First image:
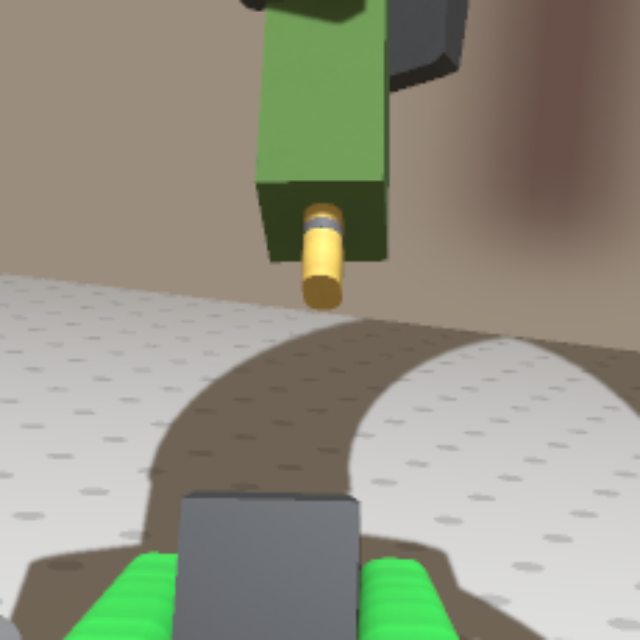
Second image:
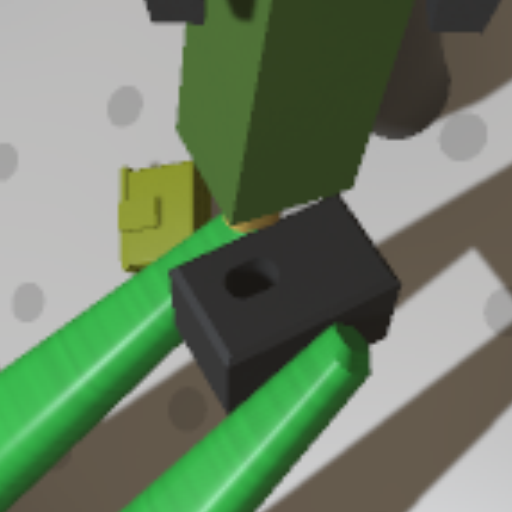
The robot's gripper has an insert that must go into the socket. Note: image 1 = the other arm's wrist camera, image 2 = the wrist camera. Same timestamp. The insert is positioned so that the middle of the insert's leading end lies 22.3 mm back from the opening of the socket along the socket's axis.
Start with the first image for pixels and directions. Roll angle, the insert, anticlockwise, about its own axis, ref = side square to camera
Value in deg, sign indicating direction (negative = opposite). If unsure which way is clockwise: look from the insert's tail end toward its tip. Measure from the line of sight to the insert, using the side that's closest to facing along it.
-5.6
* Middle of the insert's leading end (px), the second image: (252, 214)
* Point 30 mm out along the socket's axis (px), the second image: (255, 123)
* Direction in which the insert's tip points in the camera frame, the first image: [0.00, 0.89, -0.46]
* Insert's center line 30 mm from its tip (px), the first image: (329, 62)
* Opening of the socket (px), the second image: (251, 278)
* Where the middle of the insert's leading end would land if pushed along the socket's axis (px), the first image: (312, 509)
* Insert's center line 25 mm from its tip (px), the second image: (291, 25)
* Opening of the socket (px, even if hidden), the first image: (262, 517)
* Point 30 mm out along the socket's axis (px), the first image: (278, 236)
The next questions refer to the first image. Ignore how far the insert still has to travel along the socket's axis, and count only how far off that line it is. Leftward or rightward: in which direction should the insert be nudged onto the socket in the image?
Leftward
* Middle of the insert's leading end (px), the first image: (321, 293)
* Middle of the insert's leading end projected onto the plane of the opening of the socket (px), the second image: (250, 317)
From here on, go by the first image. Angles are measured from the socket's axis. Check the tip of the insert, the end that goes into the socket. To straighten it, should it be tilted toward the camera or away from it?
Away from it
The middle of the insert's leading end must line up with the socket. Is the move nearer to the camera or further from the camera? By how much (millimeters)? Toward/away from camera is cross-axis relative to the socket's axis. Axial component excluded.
Further, 3 mm
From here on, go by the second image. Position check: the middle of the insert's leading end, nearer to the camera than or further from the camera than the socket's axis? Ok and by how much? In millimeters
Nearer, 6 mm
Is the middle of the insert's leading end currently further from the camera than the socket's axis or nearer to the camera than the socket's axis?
Nearer
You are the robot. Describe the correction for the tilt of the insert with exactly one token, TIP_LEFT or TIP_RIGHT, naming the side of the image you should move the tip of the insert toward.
TIP_RIGHT
